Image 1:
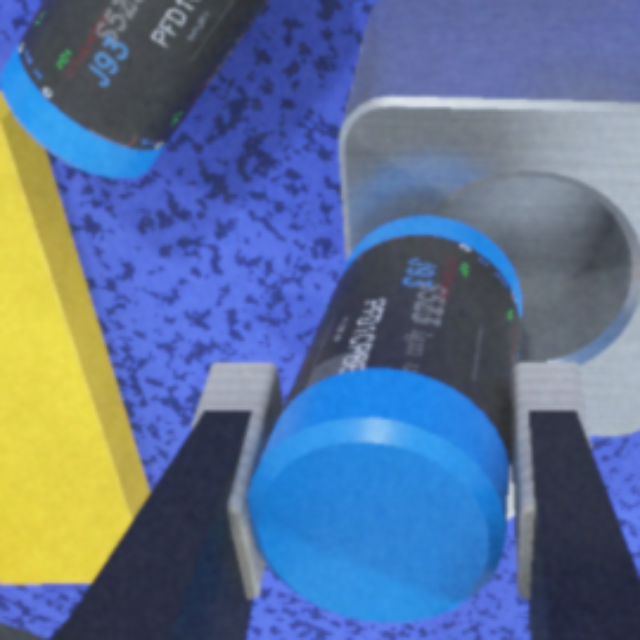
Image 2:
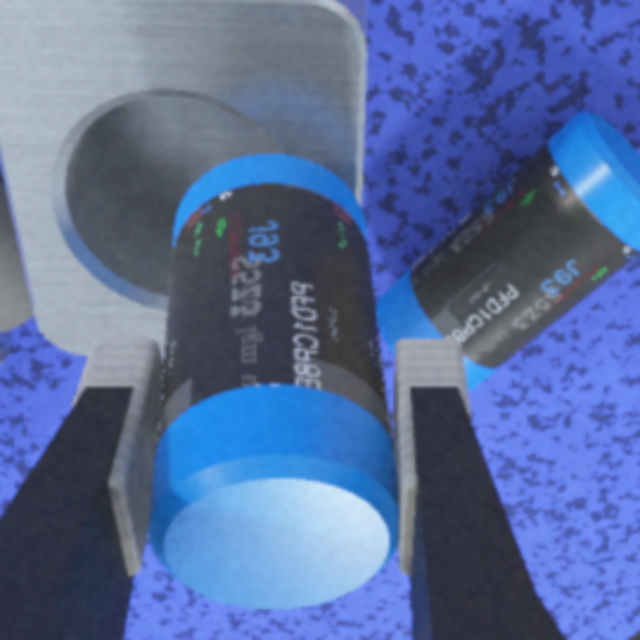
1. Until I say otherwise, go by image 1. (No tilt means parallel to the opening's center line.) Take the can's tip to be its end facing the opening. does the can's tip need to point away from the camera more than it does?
no

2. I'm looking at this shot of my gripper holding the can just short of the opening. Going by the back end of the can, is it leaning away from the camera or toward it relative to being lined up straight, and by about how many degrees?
Toward the camera, 7°

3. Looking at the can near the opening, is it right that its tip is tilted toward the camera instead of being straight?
No

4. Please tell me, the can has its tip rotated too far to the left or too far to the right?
Too far to the right.

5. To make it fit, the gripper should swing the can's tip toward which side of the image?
Left

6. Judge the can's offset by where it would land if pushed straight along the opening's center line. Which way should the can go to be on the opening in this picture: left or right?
right

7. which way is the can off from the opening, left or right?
left

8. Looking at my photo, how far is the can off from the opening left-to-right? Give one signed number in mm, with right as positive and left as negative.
-16.7 mm
